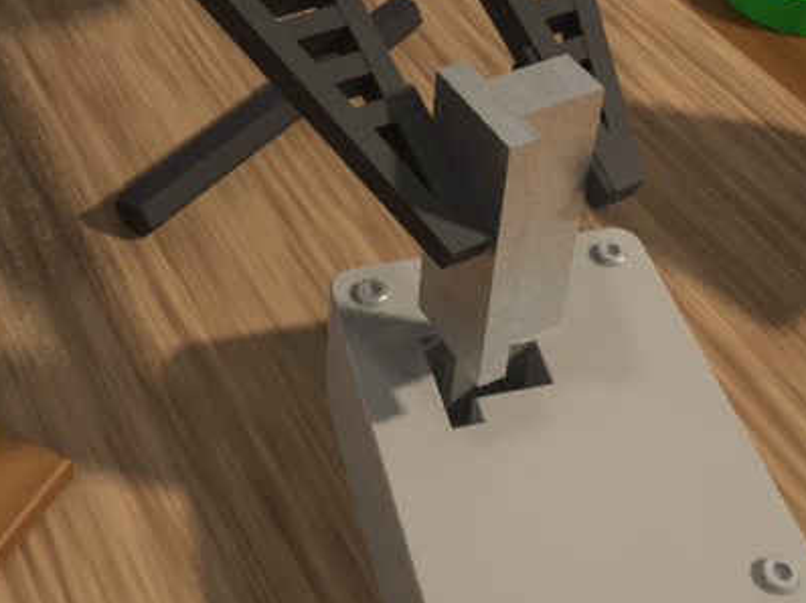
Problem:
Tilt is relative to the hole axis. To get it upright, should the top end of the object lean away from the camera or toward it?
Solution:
toward
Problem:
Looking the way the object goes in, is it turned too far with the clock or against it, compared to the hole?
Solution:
Against it
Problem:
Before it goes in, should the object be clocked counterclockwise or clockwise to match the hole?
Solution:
clockwise
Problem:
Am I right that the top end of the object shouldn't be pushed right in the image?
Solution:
No
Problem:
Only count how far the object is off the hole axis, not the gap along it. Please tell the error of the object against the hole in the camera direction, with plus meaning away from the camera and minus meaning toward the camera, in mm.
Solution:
-1.0 mm
